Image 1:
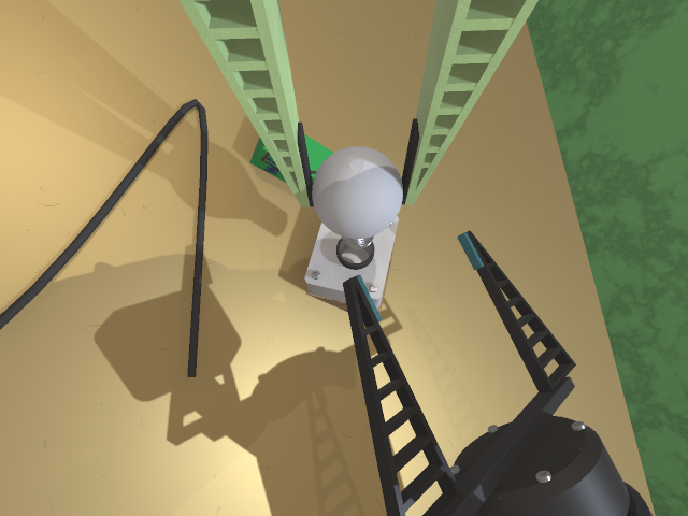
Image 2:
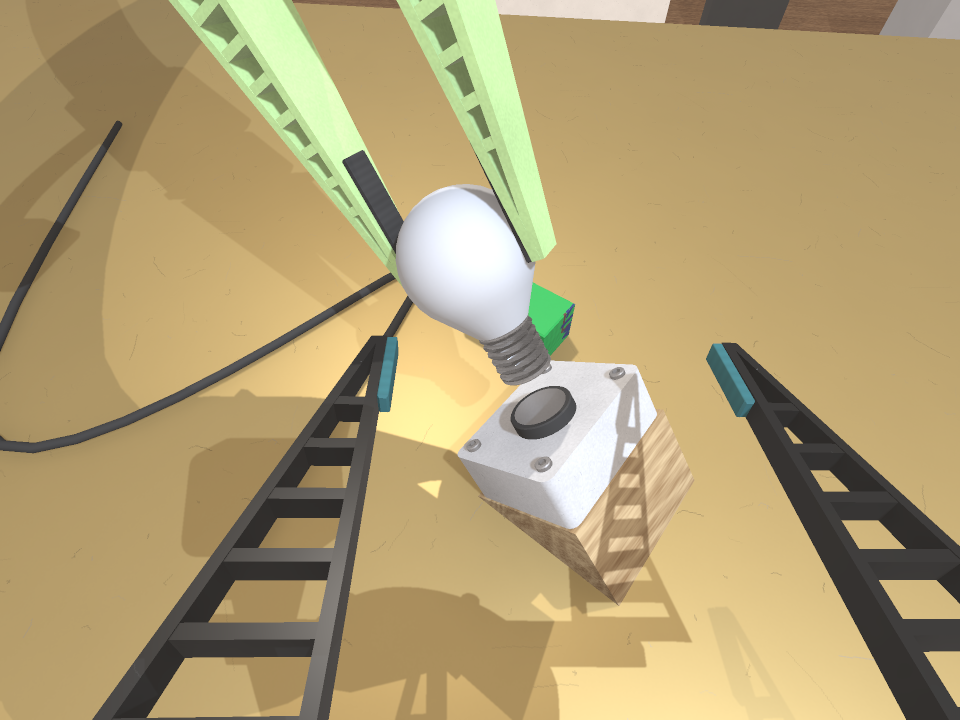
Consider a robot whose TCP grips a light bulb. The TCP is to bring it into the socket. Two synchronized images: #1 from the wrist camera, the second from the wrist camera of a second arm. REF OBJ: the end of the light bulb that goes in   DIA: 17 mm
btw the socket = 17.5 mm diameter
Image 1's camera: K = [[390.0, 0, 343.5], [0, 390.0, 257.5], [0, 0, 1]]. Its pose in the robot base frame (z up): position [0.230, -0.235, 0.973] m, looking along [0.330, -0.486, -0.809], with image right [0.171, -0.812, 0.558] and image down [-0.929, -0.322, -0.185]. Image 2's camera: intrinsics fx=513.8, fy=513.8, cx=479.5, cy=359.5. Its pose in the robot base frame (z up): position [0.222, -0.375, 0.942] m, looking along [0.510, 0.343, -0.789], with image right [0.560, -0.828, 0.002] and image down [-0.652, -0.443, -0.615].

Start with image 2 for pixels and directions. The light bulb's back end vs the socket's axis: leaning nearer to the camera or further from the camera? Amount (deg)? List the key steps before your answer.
If it were straight, the light bulb would be seen about 63° from end-on
It's seen about 64° from end-on
Its back end leans 64 - 63 = 1° further from the camera, so its leading end points nearer to the camera
Answer: further, 1 degree
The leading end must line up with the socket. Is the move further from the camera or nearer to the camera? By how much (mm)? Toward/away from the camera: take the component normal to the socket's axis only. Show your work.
Image 2: leading end at [526, 369], socket at [539, 406]
Image 1: leading end at [357, 235], socket at [355, 248]
Let g be the gap along the axis, d the offset away from image 2's camera, and s the offset to the right in image 2
s ≈ 1.9 mm
In image 2 it looks 11.6 mm out along the axis: 0.85 g + 0.52 d = 11.6
In image 1 it looks 1.2 mm across the axis (right is positive): -0.66 d + 0.75 s = 1.2
Solving: g = 13.4 mm, d = 0.3 mm
Answer: nearer, 0.3 mm
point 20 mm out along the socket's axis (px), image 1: [355, 232]
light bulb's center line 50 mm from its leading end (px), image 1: [357, 178]
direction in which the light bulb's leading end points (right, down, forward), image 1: [0.04, 0.40, 0.92]
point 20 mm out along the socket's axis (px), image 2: [512, 355]
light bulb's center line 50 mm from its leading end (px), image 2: [446, 222]
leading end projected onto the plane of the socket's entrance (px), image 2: [544, 402]
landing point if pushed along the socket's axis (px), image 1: [357, 246]
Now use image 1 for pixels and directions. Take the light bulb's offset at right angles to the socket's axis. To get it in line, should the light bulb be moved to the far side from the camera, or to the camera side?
To the camera side, 1.5 mm.
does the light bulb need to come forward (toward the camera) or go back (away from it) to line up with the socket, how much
forward, 1.5 mm
